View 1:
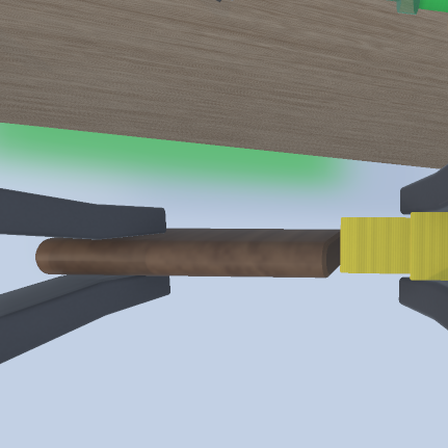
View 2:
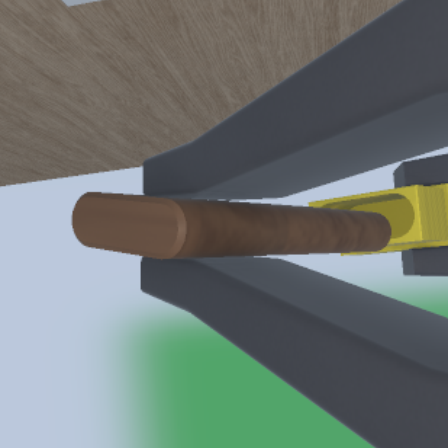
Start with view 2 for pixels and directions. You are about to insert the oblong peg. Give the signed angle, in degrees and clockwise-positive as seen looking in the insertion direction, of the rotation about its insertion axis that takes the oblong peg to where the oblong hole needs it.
-12°

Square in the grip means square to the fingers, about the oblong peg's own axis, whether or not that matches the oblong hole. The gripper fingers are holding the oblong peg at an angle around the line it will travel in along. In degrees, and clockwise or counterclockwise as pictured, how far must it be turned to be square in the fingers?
4 degrees, counterclockwise

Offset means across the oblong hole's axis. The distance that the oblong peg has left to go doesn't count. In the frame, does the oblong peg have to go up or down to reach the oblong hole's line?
It has to go up in the frame.

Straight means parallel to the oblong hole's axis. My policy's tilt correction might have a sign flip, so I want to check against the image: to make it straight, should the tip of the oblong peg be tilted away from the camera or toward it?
The tip should be tilted toward the camera.

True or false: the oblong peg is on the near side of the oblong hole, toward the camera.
False
